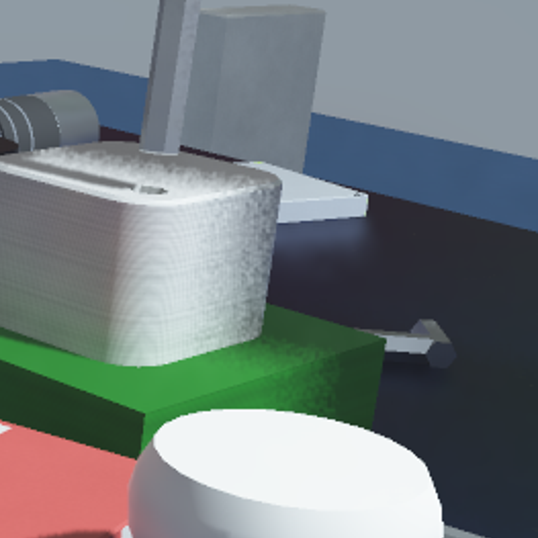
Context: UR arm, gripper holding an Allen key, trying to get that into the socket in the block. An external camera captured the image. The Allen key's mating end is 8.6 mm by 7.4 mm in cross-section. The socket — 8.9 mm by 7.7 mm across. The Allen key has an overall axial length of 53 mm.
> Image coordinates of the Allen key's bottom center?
(158, 153)

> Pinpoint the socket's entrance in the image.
(148, 190)

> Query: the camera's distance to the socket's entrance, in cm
35.3 cm

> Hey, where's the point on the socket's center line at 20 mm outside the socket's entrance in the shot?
(159, 95)

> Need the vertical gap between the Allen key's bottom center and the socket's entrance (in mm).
8.1 mm

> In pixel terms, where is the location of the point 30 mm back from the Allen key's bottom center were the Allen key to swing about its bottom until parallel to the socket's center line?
(175, 7)

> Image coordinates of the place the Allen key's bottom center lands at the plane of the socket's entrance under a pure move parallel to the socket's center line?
(153, 191)

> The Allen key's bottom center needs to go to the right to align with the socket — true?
No

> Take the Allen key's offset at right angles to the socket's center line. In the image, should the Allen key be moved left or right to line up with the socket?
Left

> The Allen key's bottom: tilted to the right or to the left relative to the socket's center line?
Left

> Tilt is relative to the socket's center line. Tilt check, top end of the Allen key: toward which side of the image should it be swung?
Left

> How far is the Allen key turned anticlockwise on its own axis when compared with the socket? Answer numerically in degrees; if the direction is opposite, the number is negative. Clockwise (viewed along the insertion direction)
-8.2
